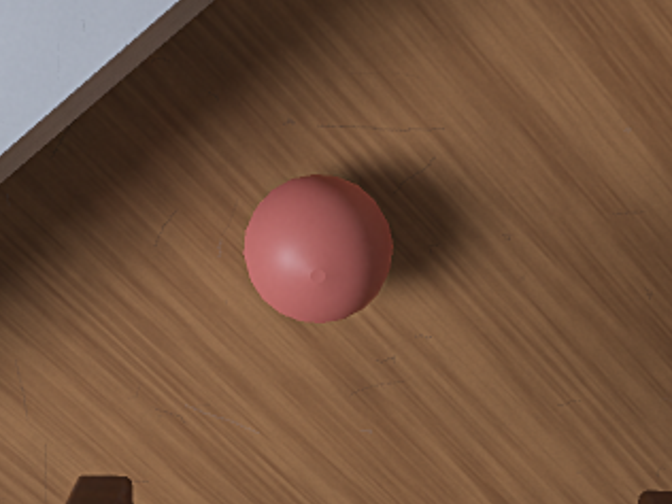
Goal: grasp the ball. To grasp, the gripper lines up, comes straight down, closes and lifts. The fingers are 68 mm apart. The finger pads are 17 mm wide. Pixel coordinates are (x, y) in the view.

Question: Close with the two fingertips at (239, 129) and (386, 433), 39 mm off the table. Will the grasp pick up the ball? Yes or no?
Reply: No
